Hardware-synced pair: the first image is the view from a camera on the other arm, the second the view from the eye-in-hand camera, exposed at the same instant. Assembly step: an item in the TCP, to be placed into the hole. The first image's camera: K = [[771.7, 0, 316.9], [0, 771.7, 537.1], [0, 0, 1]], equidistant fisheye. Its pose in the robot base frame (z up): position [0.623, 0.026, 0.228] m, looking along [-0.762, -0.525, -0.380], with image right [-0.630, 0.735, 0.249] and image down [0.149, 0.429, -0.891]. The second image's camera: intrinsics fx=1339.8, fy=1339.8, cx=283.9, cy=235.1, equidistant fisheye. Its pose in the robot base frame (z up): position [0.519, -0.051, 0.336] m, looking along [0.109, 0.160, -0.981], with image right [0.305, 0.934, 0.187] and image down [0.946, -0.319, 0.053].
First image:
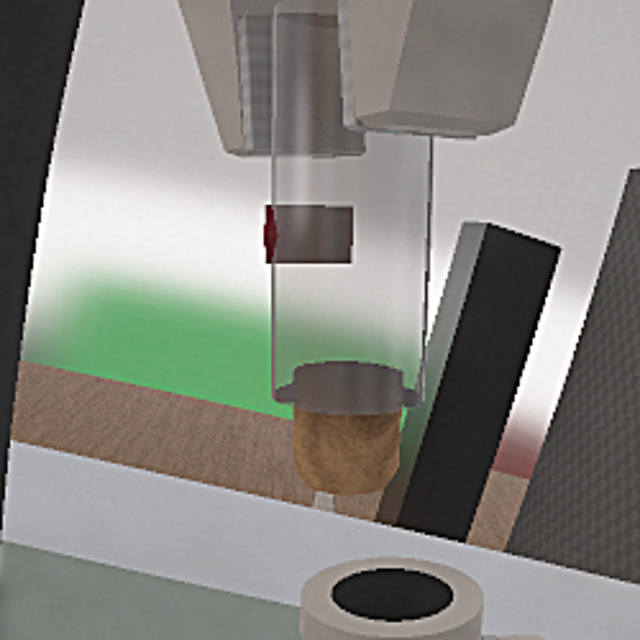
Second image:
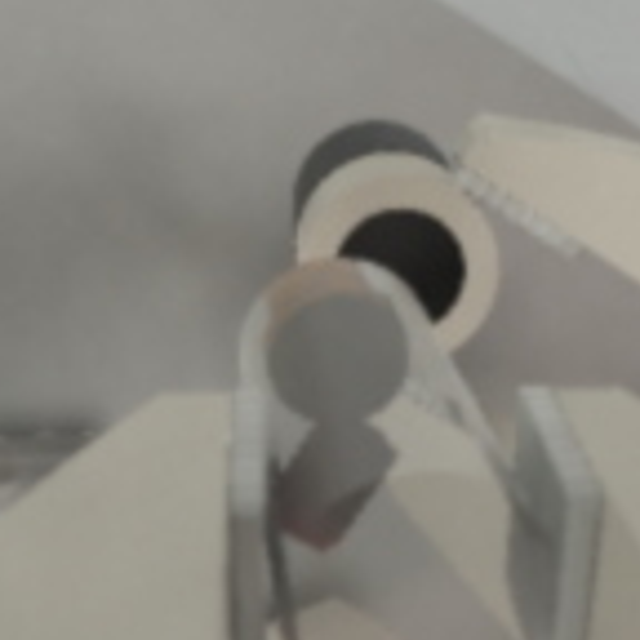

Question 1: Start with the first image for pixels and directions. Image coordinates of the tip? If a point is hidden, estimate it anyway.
(345, 479)
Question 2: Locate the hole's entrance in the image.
(392, 593)
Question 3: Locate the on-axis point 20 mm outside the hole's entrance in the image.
(394, 439)
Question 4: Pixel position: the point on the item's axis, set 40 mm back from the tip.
(352, 163)
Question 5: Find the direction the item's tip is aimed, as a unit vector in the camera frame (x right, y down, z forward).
[-0.01, 0.91, 0.41]
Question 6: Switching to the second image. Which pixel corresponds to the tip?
(323, 313)
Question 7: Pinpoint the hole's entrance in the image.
(400, 272)
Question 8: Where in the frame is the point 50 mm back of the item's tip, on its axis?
(397, 536)
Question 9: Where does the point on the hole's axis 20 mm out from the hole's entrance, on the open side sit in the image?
(419, 330)
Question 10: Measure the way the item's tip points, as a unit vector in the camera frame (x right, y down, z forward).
[-0.08, -0.27, 0.96]
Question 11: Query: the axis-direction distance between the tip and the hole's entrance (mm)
13 mm
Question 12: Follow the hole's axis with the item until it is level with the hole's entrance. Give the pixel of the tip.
(318, 278)
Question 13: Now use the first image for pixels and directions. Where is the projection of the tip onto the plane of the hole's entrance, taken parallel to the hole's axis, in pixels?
(346, 569)
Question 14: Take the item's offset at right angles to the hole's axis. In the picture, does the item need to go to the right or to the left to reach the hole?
It needs to go to the right.
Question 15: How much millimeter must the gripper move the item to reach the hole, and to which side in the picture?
6 mm to the right
